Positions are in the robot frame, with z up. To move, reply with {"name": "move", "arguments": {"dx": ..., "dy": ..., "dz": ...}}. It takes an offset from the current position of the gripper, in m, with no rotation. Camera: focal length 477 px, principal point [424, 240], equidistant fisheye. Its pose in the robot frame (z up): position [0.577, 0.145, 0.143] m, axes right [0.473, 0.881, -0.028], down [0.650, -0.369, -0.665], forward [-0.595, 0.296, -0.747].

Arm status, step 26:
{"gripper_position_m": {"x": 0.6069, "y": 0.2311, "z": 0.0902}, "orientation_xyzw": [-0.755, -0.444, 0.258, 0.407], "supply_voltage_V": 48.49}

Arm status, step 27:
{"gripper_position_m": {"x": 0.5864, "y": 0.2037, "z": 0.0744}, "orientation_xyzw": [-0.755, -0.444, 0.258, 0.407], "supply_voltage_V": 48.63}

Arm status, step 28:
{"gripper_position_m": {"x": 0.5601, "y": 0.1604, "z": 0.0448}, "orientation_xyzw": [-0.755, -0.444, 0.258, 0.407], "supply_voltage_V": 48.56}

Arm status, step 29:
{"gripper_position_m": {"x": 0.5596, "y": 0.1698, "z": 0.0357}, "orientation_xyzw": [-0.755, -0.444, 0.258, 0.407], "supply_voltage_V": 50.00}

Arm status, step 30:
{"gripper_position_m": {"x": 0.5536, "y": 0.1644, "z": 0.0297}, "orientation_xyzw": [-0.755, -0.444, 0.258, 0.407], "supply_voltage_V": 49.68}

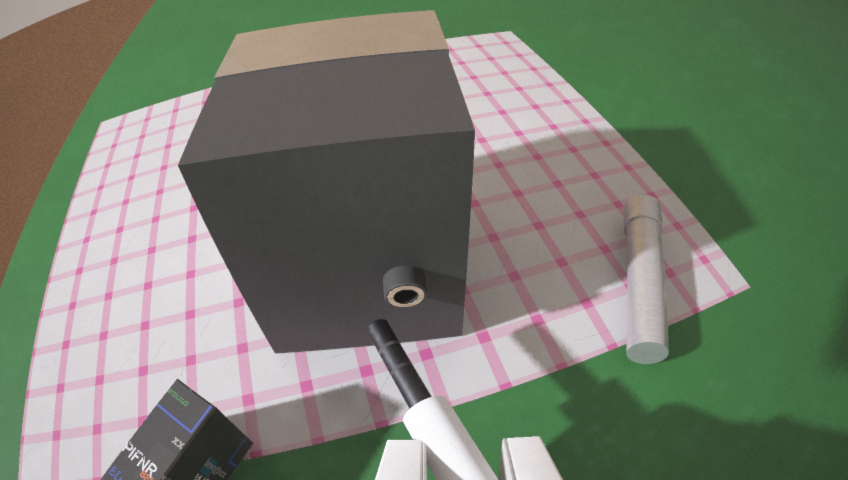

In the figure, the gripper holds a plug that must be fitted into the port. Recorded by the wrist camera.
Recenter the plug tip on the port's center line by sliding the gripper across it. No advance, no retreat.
{"name": "move", "arguments": {"dx": 0.0034, "dy": 0.0084, "dz": 0.0066}}
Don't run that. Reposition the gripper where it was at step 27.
{"name": "move", "arguments": {"dx": 0.0328, "dy": 0.0393, "dz": 0.0447}}
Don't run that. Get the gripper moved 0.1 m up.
{"name": "move", "arguments": {"dx": 0.0000, "dy": 0.0000, "dz": 0.1000}}
